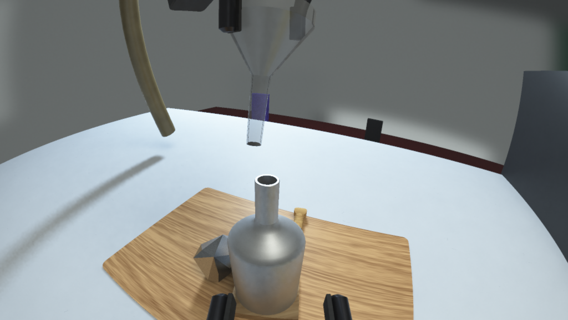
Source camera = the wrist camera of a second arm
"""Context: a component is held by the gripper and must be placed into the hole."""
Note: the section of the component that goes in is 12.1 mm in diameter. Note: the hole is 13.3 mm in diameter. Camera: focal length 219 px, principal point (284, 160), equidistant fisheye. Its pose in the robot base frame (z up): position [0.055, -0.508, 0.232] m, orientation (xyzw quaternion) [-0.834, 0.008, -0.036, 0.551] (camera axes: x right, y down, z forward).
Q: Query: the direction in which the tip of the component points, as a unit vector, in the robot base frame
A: [-0.08, -0.11, -0.99]
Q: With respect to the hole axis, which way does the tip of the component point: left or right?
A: left
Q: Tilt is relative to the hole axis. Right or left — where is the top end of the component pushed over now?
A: It is pushed over to the right.
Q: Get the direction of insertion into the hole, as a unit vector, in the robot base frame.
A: [0.00, 0.00, -1.00]
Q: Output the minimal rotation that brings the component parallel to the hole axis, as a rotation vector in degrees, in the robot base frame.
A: [6, -5, 0]
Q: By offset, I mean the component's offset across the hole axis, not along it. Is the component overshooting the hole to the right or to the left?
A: left
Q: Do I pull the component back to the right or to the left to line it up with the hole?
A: right
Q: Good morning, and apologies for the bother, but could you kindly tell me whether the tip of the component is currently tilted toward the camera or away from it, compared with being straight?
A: Toward
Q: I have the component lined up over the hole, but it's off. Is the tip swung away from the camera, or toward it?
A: Toward the camera.
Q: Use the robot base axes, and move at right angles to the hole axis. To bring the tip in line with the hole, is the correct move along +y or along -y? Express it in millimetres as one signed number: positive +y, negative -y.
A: -7.0
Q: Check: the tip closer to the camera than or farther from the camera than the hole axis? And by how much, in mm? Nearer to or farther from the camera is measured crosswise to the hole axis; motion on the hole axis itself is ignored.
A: 7.3 mm farther
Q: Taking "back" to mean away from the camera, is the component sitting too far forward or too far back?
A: too far back
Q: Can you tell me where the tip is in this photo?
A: (253, 144)
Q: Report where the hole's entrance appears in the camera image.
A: (267, 179)
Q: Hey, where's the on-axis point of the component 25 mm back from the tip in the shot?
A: (257, 105)
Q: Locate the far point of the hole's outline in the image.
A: (266, 175)
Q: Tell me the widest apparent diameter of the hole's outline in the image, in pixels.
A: 20
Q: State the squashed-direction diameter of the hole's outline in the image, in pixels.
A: 10
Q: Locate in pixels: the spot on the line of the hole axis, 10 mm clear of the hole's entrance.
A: (267, 165)
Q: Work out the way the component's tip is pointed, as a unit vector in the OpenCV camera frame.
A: [-0.12, 0.95, 0.28]
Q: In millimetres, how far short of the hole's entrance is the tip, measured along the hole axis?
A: 21.8 mm
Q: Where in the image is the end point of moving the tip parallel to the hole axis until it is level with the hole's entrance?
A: (253, 174)
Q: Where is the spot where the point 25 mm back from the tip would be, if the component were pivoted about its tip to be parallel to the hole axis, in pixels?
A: (254, 105)
